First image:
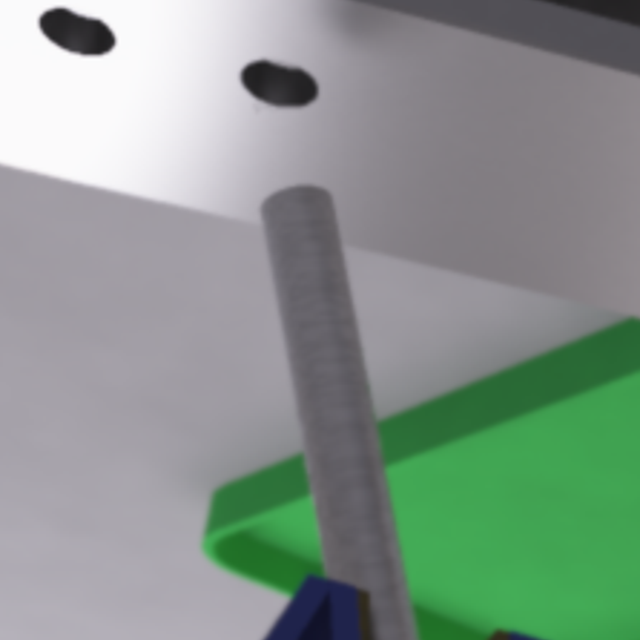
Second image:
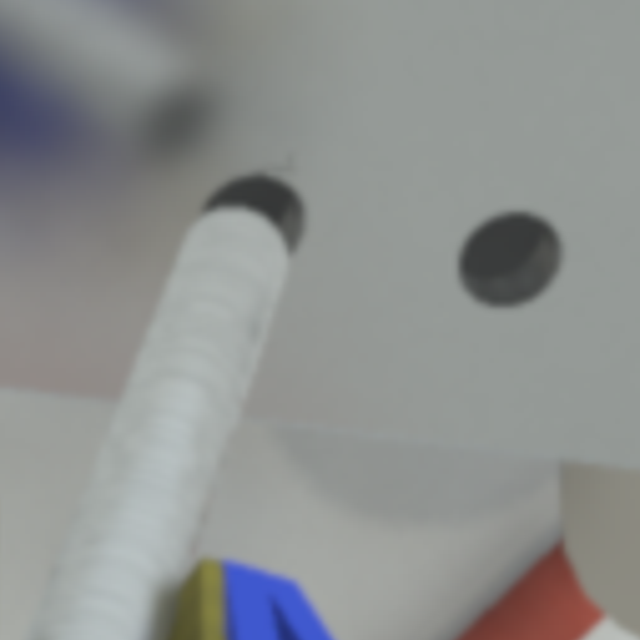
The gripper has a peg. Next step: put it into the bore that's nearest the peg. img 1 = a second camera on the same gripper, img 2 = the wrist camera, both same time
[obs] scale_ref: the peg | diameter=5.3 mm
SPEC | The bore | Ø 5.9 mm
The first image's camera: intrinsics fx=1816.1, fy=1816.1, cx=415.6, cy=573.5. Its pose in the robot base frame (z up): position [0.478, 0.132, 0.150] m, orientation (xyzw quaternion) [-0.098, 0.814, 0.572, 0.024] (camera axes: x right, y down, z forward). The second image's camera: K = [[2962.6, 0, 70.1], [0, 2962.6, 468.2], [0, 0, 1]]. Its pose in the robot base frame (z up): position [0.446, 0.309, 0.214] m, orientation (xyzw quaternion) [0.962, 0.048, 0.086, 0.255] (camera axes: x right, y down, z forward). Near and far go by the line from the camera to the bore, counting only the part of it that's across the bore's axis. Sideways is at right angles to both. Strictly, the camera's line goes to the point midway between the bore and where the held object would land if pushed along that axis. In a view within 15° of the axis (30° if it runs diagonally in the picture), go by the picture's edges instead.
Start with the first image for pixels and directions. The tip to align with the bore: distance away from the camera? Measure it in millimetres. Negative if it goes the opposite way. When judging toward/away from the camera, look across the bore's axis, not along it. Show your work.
The first image: tip at [296, 205], bore at [279, 84]
The second image: tip at [234, 256], bore at [252, 224]
Let g be the gap along the axis, d the offset away from the first image's camera, and s the offset to the right in the first image
s ≈ 3.0 mm
In the first image it looks 8.0 mm out along the axis: 0.83 g + 0.56 d - 0.01 s = 8.0
In the second image it looks 1.1 mm out along the axis: 0.47 g - 0.73 d - 0.5 s = 1.1
Solving: g = 8.4 mm, d = 1.9 mm
Answer: -1.9
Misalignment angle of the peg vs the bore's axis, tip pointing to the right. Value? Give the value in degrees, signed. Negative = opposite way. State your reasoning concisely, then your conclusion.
Tip at [296, 205]
30 mm back along its center line: [370, 593]
If it were straight, that would be at [217, 592]
The difference has a component of 149.0 px to the right
At about 15.01 px/mm, that's 149.0 / 15.01 = 9.9 mm
Its rear end leans asin(9.9 / 30) = 19° that way, so its tip points to the left
Answer: -19
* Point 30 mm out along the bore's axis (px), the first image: [199, 458]
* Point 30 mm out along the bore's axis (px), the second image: [382, 511]
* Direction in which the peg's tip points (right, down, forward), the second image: [0.20, -0.47, 0.86]
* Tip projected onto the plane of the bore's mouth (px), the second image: [205, 187]
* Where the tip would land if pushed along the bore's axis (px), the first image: [316, 107]
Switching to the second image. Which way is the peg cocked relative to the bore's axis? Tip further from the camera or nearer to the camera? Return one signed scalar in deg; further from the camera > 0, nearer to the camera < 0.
9
